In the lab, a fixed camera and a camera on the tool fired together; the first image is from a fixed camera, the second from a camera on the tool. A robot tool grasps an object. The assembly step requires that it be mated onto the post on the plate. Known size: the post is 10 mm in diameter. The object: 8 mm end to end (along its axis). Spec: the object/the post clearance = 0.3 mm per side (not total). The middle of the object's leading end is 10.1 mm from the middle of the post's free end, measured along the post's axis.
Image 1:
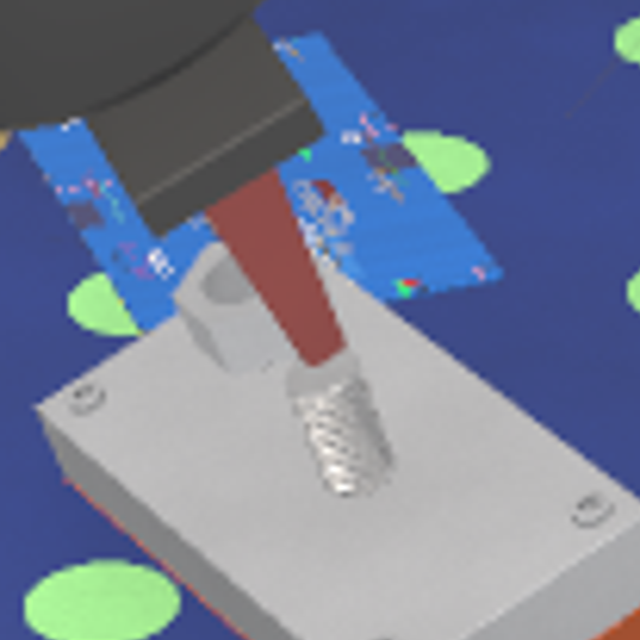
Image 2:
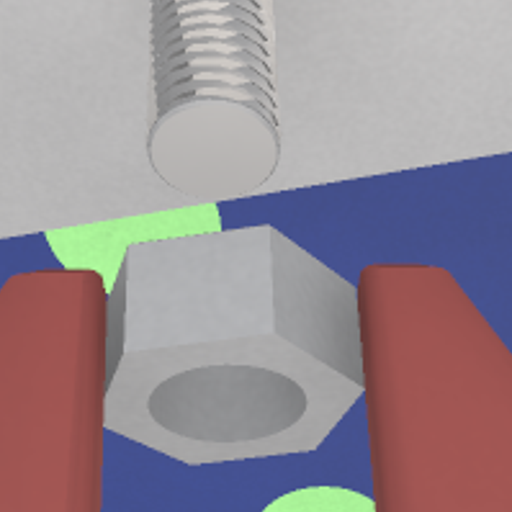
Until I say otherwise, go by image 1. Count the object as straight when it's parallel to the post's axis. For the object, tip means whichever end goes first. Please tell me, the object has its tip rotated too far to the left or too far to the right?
Too far to the right.
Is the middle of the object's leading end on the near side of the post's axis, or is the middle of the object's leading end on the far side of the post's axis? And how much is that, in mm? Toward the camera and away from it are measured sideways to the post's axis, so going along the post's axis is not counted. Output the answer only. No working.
1.1 mm to the near side
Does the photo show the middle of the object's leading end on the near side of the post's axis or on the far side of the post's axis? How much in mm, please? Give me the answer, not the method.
1.1 mm to the near side
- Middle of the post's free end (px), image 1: (320, 370)
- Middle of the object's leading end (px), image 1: (266, 326)
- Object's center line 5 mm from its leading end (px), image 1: (252, 296)
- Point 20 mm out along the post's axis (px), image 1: (273, 246)
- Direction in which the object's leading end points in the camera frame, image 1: [0.34, 0.60, 0.73]
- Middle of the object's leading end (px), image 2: (226, 301)
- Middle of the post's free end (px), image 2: (214, 154)
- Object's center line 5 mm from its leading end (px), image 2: (227, 361)
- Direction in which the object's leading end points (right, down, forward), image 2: [-0.06, -0.87, 0.49]
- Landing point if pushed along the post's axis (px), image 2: (224, 197)
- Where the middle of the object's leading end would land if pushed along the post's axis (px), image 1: (290, 387)
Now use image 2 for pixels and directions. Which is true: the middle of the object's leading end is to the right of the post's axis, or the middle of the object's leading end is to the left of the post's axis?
Right
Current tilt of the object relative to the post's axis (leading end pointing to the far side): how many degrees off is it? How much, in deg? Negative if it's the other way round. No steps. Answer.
-3
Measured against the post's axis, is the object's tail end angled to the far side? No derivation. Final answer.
Yes
